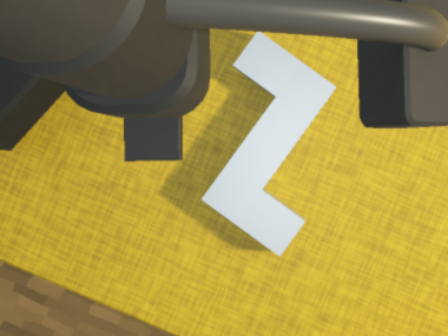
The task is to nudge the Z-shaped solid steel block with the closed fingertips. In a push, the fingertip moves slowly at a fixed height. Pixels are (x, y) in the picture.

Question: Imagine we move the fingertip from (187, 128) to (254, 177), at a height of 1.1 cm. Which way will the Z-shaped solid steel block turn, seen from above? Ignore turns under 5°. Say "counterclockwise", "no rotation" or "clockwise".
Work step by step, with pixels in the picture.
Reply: In the picture, it goes mostly right.
The center of mass is at (269, 143).
The push's line passes below the center of mass.
Pushing right, below the center of mass, turns it counterclockwise.
Answer: counterclockwise
